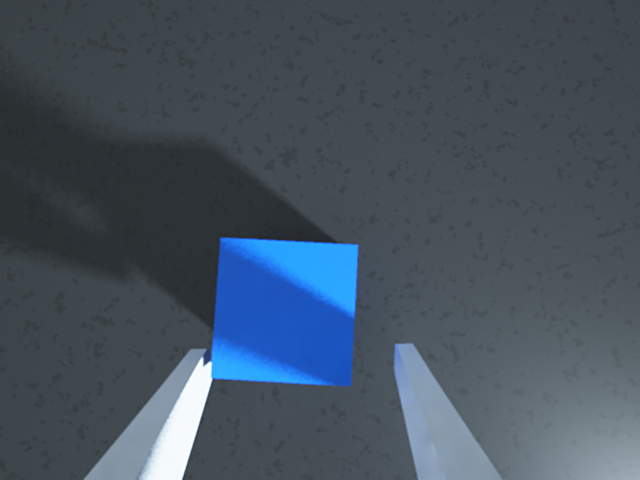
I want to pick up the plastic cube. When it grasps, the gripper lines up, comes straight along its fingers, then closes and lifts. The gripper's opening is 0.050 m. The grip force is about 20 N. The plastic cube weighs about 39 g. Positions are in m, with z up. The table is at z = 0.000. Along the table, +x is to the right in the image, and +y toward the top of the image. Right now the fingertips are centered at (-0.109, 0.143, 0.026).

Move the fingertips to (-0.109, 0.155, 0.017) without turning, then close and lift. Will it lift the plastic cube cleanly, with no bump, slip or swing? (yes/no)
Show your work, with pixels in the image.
Open fingertips: (218, 311) and (388, 307)
Their height above the table: 0.017 m
Way in: clear.
The fingers overlap it by 0.022 m from their tips.
Width at the pads: 0.034 m
Once gripped, the pads press on it head-on.
Weight: about 39 g
Center of mass: (290, 305)
The pads can hold that.
Answer: yes
